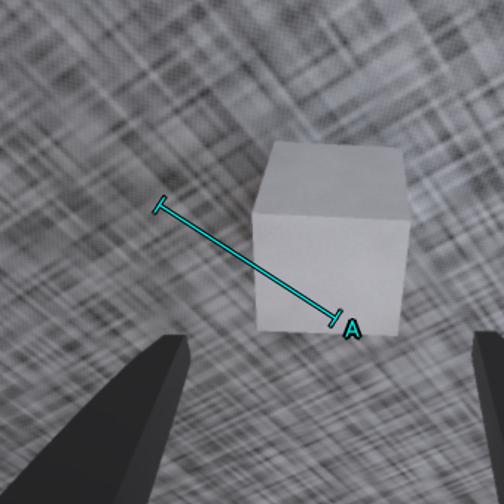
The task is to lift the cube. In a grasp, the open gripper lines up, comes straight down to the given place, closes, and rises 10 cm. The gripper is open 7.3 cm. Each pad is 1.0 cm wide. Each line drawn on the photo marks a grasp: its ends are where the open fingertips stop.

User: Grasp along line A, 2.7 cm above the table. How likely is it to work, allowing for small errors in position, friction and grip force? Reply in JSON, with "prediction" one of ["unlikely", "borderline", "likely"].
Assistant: {"prediction": "unlikely"}
